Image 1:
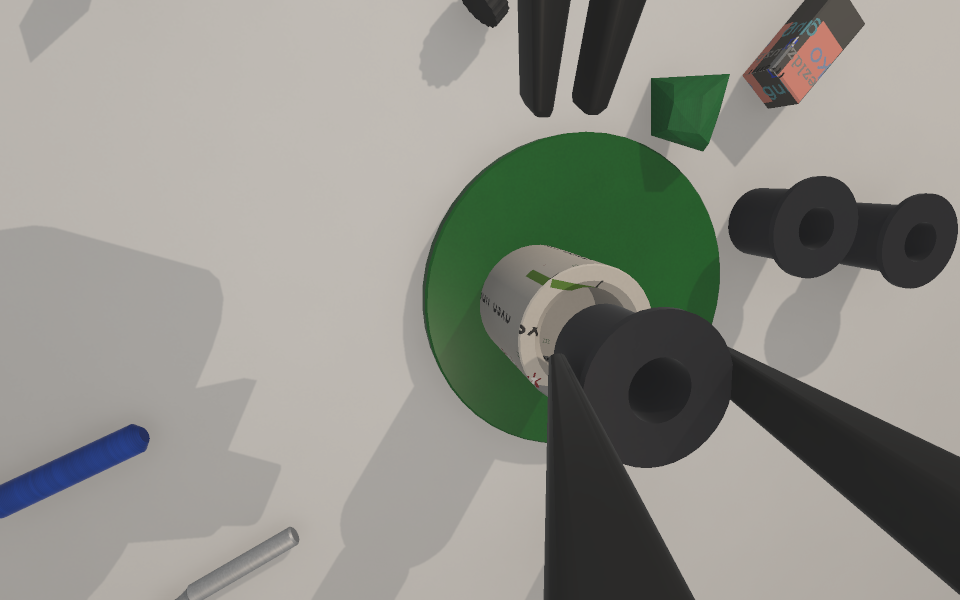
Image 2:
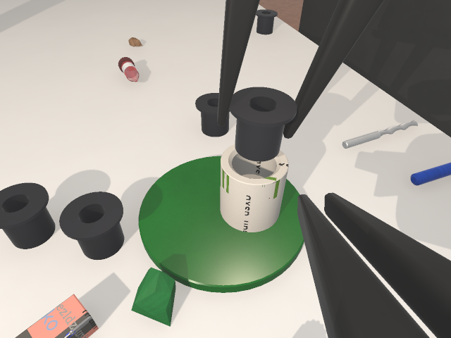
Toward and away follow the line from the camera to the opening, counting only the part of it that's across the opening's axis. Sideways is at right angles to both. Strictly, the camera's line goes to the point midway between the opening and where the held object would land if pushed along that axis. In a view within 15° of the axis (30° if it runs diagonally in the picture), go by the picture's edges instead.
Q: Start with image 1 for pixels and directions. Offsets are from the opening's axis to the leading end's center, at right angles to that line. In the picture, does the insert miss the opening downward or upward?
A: It misses downward in the picture.
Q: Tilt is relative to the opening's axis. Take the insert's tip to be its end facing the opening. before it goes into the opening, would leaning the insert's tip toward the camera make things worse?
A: no
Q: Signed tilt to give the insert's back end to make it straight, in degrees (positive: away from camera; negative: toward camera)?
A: +2°
